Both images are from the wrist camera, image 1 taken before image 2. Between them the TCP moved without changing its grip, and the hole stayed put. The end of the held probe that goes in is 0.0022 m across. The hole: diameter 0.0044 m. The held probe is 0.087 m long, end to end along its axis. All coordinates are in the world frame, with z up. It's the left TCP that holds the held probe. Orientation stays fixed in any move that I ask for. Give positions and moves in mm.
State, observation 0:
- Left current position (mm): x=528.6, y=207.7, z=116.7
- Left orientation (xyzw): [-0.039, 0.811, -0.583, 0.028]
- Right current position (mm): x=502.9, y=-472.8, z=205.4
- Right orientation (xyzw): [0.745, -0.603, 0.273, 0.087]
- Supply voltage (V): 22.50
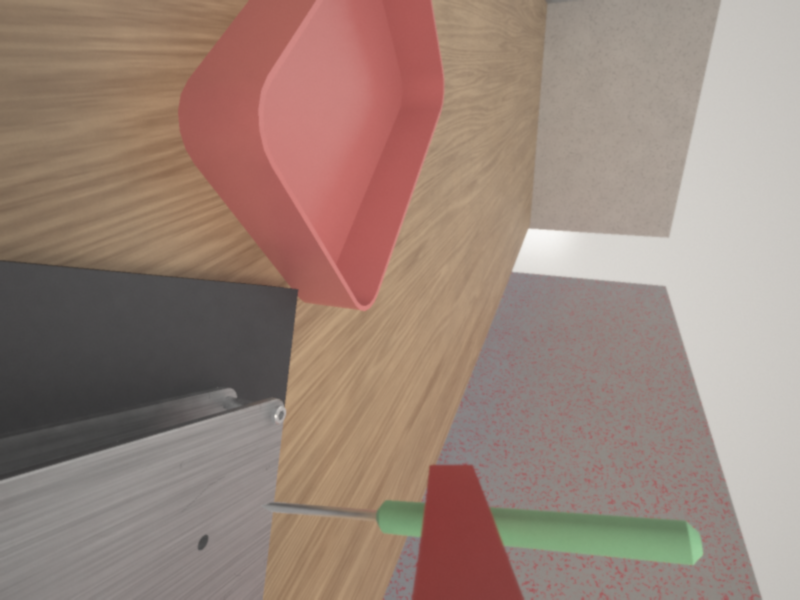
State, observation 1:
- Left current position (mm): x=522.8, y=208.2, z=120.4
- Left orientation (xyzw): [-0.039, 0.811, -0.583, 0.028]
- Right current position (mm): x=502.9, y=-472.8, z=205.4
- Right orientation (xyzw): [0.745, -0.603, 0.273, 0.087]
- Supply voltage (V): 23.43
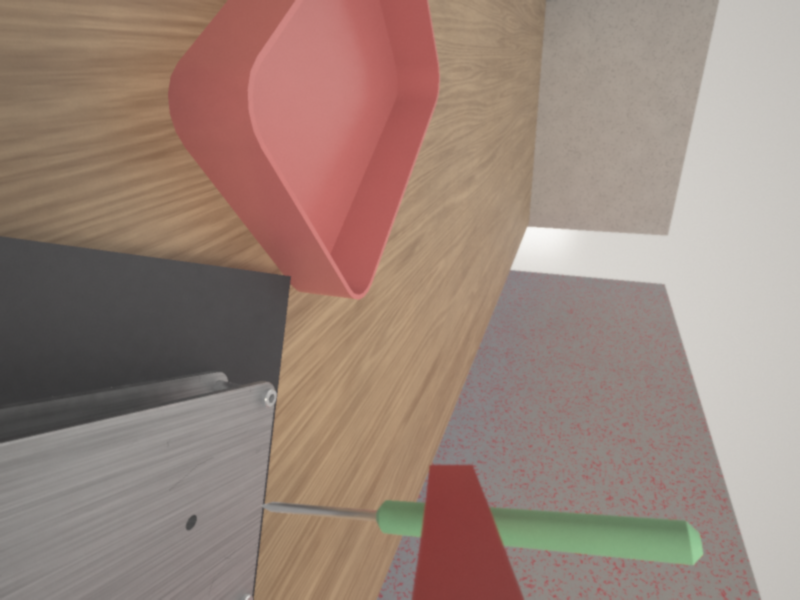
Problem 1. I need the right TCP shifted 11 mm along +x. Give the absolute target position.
x=513.9, y=-472.8, z=205.4
